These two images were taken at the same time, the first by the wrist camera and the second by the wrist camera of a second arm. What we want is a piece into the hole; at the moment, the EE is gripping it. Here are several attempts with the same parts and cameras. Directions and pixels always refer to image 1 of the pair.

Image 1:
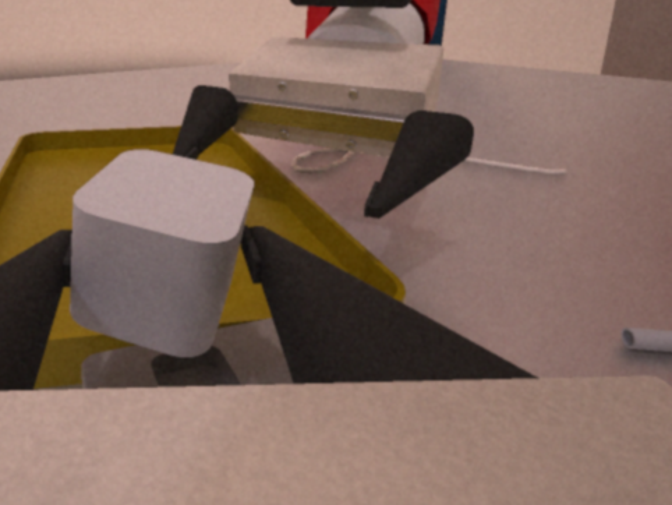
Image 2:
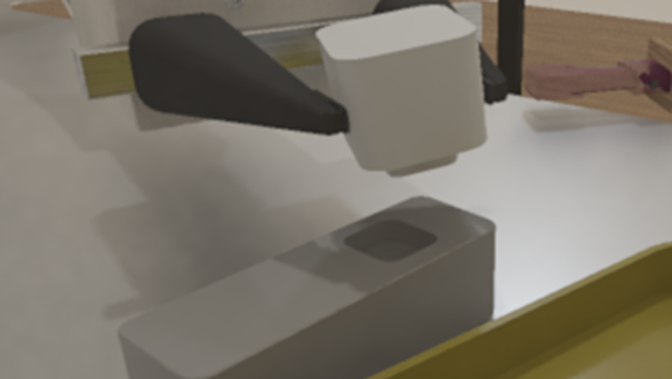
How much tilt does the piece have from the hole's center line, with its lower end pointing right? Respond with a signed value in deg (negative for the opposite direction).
-7.7

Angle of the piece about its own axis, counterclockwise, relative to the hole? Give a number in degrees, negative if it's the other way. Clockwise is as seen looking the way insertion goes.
-32.6

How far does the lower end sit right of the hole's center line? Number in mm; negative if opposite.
-9

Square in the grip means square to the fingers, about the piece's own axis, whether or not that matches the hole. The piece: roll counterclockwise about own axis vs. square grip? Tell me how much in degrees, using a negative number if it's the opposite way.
-17.2

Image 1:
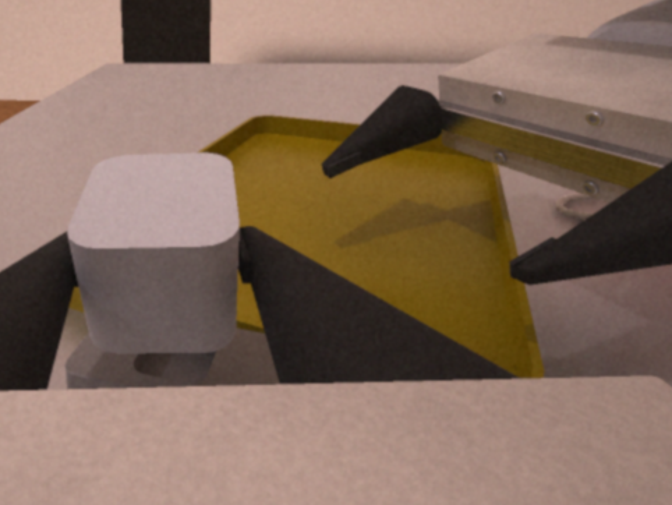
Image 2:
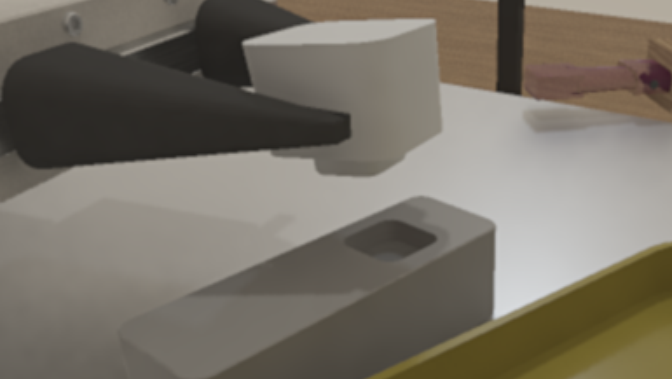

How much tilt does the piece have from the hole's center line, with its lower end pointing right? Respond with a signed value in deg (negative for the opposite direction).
+2.6

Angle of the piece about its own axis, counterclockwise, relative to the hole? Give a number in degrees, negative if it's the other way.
+16.0

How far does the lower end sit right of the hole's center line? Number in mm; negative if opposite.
-2

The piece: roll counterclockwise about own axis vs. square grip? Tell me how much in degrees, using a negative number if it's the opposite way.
-4.6

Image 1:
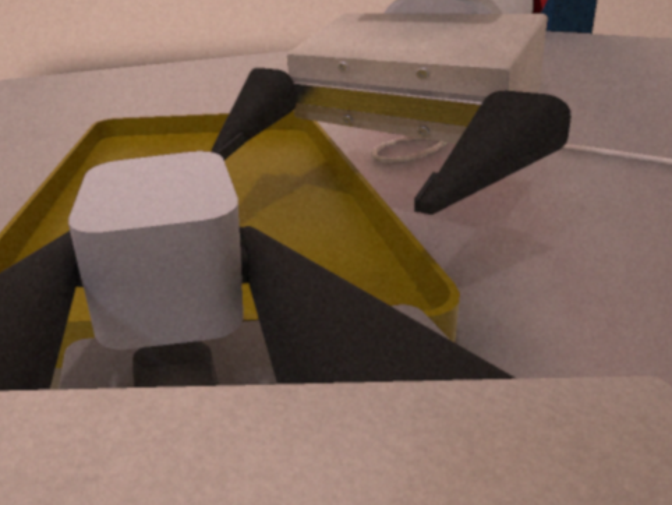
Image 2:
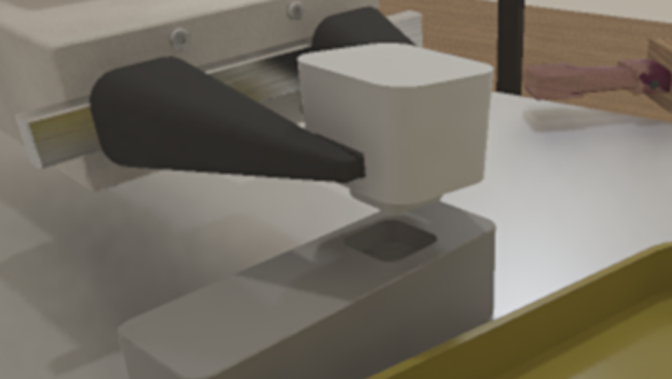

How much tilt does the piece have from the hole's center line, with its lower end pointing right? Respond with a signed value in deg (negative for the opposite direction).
+3.2

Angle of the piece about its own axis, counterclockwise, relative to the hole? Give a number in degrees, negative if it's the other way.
-3.6

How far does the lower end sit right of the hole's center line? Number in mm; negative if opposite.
0

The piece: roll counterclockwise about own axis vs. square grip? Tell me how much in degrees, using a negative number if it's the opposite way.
+0.1

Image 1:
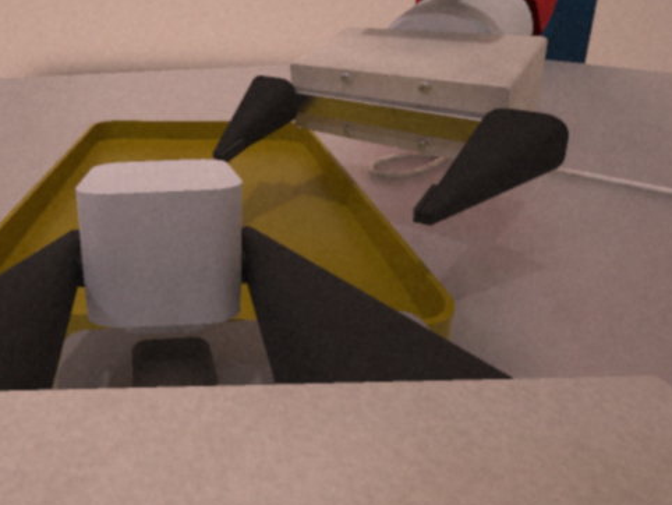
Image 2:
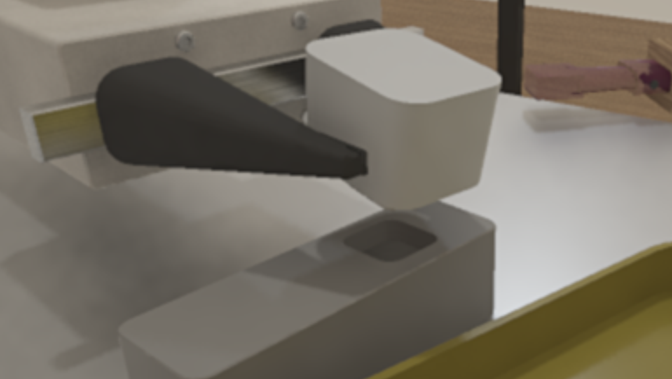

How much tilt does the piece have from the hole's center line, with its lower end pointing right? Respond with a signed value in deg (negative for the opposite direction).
+1.6

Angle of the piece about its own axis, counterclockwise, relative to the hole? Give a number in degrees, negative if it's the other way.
-3.7

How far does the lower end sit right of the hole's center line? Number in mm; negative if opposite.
-2

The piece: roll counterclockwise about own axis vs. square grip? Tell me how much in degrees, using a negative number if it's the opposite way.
-0.1
